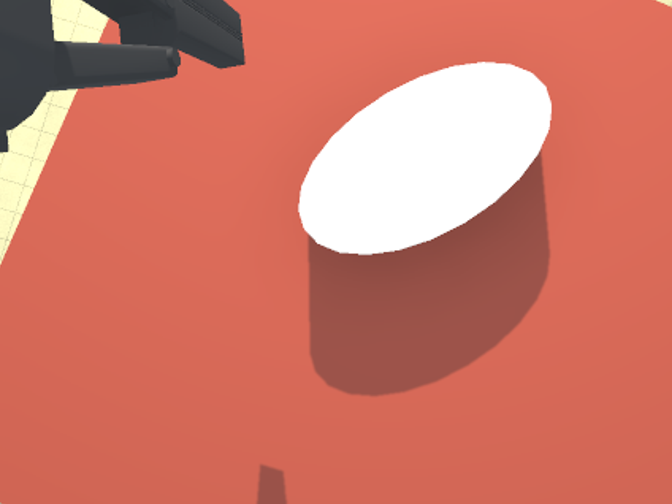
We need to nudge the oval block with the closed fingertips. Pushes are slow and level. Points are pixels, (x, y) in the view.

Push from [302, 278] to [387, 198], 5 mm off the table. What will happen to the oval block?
It slides along with almost no turn.
